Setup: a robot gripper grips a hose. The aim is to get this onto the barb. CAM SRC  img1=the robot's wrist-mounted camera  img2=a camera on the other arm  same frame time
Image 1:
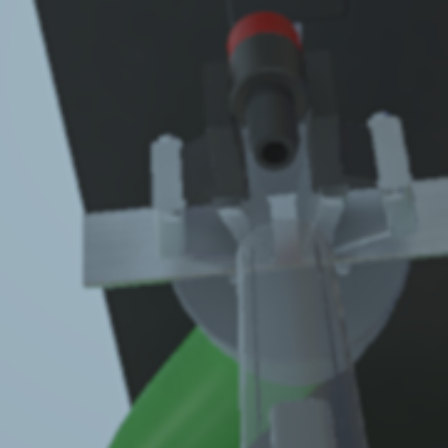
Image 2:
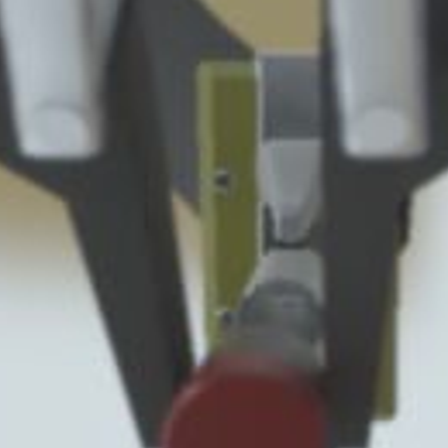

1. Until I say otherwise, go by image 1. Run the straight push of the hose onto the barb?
Yes. It's lined up and straight, so push it straight on.
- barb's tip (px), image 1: (274, 153)
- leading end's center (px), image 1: (284, 256)
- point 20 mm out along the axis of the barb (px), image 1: (281, 221)
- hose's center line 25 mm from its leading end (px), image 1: (297, 387)
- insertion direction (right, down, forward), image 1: [0.00, -0.46, 0.89]
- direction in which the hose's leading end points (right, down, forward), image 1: [0.00, -0.46, 0.89]
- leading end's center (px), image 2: (279, 320)
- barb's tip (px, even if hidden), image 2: (269, 356)
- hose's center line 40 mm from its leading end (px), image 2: (289, 284)
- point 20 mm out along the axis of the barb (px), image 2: (276, 330)
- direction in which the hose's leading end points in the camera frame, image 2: [0.00, 0.23, -0.97]
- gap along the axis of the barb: 28.4 mm
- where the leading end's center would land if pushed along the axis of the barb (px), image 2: (269, 356)
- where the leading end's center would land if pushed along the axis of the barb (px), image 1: (274, 153)
